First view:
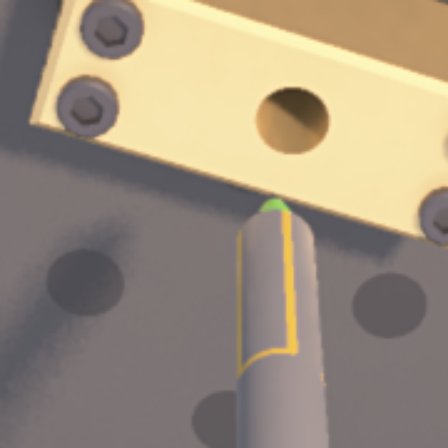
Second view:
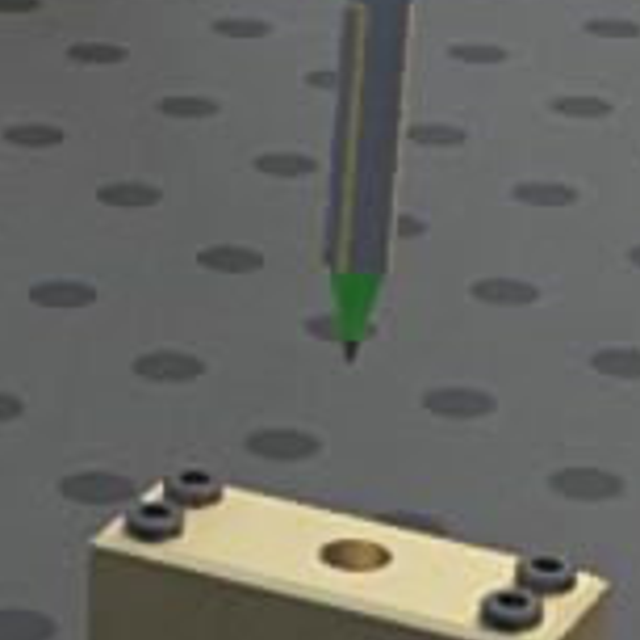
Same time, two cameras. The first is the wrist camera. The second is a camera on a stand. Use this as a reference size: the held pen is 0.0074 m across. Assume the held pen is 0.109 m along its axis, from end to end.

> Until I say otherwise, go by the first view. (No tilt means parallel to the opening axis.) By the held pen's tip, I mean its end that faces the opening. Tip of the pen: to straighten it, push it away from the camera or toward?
Toward

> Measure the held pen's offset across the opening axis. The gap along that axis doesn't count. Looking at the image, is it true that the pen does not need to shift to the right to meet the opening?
No

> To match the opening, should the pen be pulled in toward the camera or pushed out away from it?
Pushed out

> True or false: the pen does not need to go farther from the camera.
False

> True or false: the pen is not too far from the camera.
True
